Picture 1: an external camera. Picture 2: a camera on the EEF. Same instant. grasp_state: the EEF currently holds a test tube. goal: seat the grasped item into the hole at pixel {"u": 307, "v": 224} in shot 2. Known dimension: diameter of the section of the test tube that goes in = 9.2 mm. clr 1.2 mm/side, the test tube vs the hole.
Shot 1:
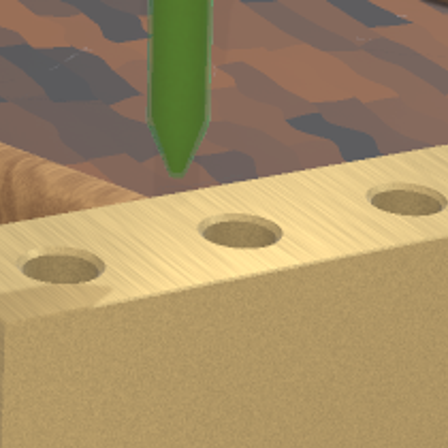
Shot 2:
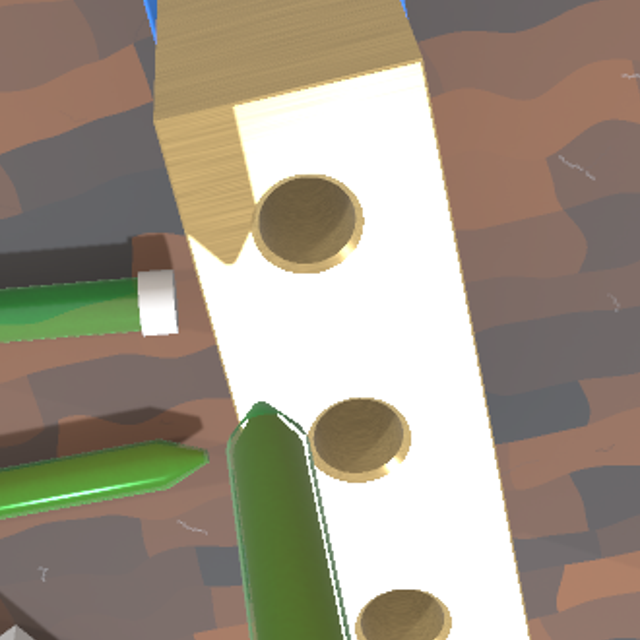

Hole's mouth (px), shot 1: [60, 265]
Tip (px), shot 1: [176, 175]
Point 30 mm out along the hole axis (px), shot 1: [68, 76]
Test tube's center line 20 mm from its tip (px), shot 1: [179, 44]
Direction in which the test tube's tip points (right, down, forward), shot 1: [-0.05, 0.87, 0.48]
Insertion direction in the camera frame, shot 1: [-0.09, 0.86, 0.51]
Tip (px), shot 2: [261, 409]
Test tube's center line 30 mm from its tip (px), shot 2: [289, 572]
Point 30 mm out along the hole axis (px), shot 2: [329, 357]
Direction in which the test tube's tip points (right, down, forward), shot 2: [-0.04, -0.47, 0.88]
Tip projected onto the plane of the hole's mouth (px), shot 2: [255, 337]
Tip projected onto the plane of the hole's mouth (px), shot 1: [170, 274]

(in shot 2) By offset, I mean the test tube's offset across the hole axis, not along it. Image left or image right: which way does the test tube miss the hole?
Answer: Image left

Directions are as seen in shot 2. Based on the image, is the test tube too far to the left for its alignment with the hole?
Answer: Yes

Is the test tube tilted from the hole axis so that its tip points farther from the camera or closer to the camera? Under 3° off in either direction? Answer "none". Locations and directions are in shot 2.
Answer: none

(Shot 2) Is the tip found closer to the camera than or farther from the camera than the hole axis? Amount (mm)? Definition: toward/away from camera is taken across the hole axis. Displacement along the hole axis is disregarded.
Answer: Farther, 14.6 mm

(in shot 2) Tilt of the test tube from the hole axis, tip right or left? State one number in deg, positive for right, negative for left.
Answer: -2.6

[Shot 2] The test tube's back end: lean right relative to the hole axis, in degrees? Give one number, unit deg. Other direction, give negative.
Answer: 2.6
